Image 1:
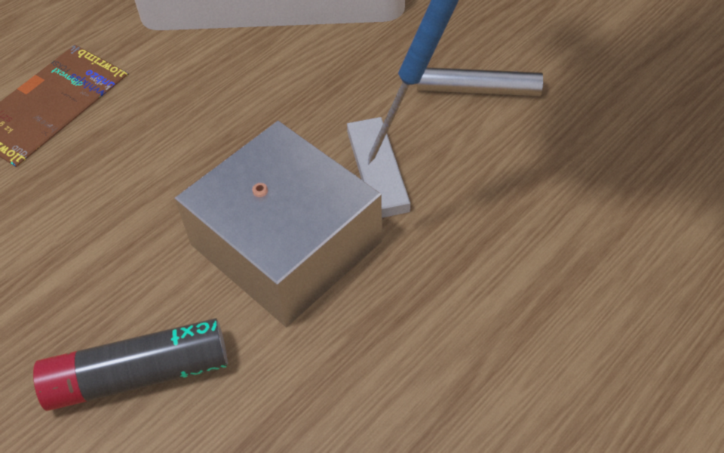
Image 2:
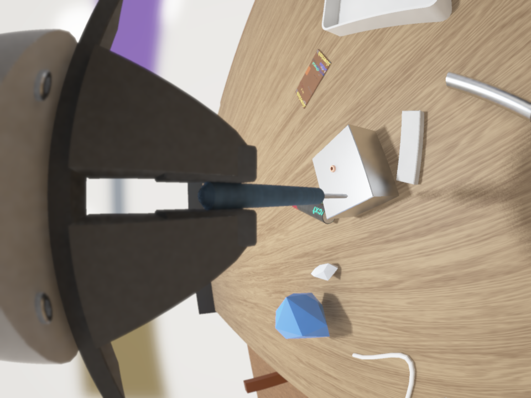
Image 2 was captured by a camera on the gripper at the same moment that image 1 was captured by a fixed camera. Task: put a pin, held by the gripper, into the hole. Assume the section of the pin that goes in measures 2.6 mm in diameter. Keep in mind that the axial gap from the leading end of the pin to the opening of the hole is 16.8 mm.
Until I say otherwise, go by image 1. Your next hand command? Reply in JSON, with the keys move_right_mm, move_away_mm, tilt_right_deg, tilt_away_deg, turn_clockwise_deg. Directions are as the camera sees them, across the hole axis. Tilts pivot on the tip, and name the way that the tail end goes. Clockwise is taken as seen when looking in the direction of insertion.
{"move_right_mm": -40.6, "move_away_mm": 8.8, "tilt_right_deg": -23, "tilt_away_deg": -9, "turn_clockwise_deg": 0}
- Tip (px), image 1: [368, 164]
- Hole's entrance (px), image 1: [259, 188]
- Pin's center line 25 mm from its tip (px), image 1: [393, 109]
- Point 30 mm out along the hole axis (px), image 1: [248, 134]
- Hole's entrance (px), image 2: [331, 168]
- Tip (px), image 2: [347, 196]
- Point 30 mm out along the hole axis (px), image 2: [299, 166]
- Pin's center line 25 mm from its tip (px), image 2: [330, 196]
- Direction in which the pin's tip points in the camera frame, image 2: [0.69, -0.01, 0.73]
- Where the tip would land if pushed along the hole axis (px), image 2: [365, 195]
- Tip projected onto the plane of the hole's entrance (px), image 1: [368, 193]
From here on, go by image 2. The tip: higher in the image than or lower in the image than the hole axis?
Lower
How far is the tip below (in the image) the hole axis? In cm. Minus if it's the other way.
1.86
